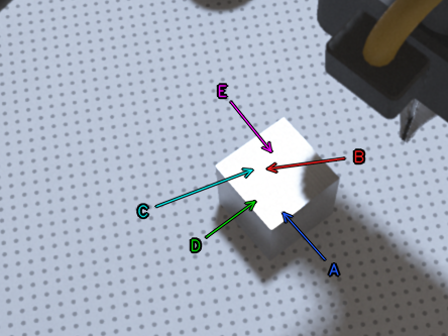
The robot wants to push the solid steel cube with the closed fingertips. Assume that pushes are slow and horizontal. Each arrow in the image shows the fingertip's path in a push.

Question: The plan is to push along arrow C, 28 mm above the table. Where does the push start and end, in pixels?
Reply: From (156, 206) to (252, 170)

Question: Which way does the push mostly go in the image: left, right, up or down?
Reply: right

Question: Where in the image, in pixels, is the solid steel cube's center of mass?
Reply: (276, 190)

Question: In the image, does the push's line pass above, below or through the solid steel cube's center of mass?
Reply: Above it

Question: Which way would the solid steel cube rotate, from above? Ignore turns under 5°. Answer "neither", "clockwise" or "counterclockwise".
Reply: clockwise
